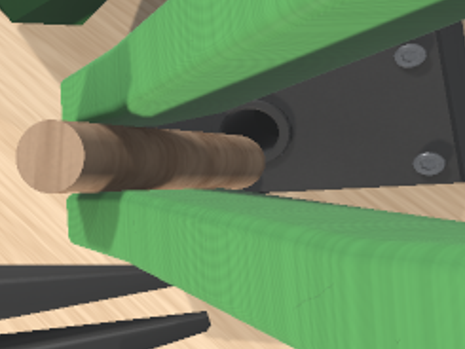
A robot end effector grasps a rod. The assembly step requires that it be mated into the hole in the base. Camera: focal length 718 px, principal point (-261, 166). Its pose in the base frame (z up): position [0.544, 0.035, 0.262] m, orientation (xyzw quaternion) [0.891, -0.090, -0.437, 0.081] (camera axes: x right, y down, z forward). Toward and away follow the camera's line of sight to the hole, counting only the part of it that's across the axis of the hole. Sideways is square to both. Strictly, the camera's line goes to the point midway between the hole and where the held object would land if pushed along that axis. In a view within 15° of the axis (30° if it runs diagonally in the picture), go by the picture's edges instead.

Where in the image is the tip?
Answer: (233, 162)
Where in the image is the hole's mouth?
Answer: (249, 133)
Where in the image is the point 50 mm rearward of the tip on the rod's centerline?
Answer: (121, 158)
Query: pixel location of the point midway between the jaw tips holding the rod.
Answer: (115, 159)
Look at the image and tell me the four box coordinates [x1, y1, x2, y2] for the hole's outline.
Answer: [221, 109, 278, 156]
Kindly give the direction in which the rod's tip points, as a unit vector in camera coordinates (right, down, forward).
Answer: [0.82, 0.01, 0.58]
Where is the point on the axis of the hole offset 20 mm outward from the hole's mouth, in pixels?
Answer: (223, 148)
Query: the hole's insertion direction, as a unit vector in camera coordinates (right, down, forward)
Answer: [0.76, -0.22, 0.60]
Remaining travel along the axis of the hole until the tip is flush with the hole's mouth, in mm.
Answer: 43 mm
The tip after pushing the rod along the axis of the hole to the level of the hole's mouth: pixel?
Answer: (290, 126)
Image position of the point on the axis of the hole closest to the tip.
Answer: (188, 168)
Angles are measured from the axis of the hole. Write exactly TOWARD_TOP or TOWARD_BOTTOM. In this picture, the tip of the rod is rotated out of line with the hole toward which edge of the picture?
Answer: TOWARD_BOTTOM
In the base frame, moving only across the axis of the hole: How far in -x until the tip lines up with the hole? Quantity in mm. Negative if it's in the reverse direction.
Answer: 9
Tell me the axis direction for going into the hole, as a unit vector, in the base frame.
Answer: [0.00, 0.00, -1.00]
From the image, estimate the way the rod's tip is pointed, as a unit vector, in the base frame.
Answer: [0.03, -0.24, -0.97]
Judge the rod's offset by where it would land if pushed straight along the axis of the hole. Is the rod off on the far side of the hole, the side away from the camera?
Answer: No
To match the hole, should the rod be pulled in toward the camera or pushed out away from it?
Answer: Pushed out
